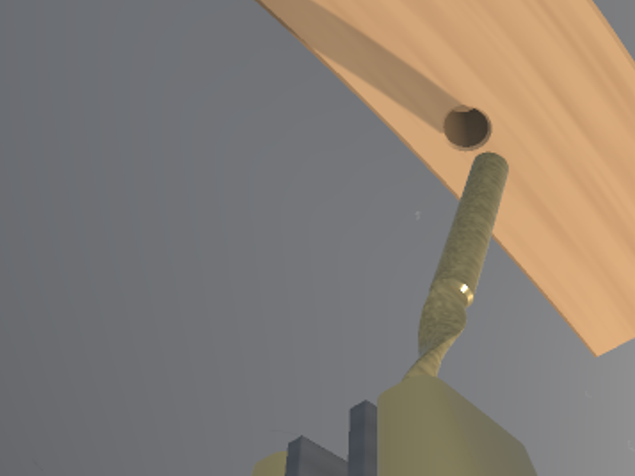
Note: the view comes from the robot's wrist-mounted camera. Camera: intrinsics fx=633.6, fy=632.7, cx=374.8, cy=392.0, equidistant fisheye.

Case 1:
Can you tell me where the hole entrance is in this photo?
(466, 128)

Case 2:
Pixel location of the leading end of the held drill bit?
(491, 164)

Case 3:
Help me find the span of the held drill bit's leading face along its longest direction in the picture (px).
29 px

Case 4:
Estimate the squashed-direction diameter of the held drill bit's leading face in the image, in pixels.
22 px

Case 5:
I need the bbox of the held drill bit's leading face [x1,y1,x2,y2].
[477, 153, 505, 176]

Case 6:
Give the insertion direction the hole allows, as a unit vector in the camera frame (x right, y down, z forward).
[0.07, -0.73, 0.68]

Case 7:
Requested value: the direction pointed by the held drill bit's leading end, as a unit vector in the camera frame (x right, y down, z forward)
[0.30, -0.82, 0.49]

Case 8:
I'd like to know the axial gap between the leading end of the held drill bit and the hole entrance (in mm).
3.3 mm

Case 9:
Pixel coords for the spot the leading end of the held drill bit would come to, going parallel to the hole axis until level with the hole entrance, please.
(489, 155)

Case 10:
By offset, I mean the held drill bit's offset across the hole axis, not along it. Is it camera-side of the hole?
No.

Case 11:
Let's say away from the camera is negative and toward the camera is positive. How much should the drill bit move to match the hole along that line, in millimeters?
+4.9 mm

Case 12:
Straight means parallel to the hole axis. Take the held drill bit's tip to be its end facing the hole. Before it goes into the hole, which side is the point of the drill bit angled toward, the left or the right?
It's angled toward the right.

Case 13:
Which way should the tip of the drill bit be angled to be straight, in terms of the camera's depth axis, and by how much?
Away from the camera, 8°

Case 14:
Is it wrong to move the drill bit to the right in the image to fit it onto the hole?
Yes
